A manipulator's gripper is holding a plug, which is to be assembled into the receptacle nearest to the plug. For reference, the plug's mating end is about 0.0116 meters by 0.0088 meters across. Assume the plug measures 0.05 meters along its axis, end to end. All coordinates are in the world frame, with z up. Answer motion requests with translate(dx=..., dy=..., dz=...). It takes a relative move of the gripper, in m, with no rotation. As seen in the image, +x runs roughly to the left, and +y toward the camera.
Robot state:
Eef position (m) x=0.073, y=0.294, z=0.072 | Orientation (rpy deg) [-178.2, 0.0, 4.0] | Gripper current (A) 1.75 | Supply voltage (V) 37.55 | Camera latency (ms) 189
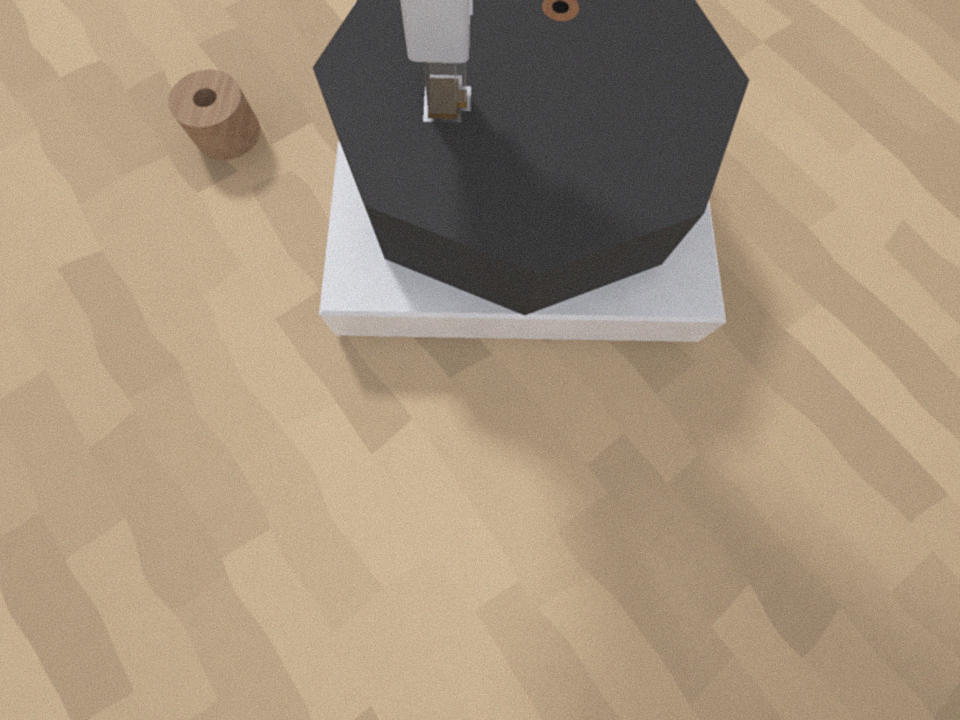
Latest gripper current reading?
1.75 A
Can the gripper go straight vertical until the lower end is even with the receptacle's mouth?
translate(dx=0.000, dy=0.000, dz=-0.001)
